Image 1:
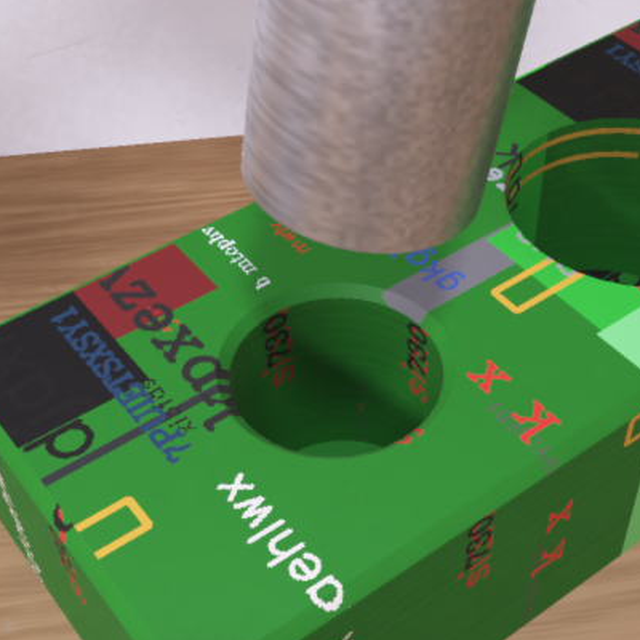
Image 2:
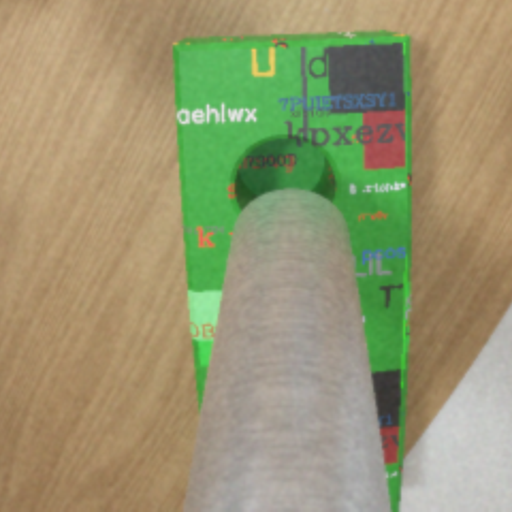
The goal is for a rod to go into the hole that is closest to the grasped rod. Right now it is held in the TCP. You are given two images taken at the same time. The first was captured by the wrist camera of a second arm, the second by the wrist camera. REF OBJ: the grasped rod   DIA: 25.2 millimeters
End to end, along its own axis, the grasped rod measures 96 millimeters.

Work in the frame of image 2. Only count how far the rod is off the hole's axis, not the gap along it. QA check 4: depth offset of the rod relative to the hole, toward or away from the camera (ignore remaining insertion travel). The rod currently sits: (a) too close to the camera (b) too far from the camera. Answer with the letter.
b
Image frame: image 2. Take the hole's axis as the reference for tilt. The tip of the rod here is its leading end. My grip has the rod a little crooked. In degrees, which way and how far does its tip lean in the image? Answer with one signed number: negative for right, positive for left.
-4°
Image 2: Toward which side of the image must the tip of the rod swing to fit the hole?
Left
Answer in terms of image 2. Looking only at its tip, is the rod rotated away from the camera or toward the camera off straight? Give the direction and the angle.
Toward the camera, 9°
